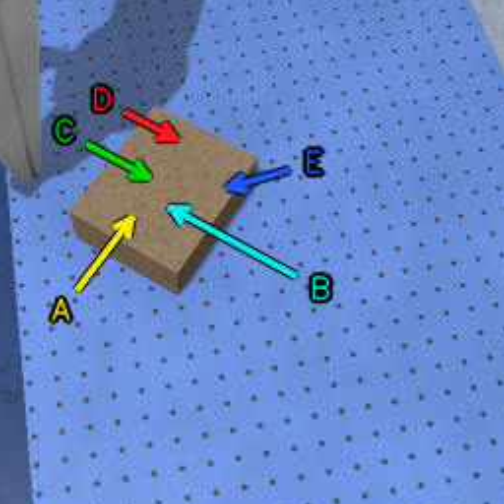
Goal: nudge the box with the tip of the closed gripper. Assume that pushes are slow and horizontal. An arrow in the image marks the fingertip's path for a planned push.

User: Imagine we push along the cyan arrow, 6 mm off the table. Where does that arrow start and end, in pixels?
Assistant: From (294, 275) to (171, 208)

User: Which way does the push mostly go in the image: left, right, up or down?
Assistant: left

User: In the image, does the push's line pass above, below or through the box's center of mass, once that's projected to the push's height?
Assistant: Through it

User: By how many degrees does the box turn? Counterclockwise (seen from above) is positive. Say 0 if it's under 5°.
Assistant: 0
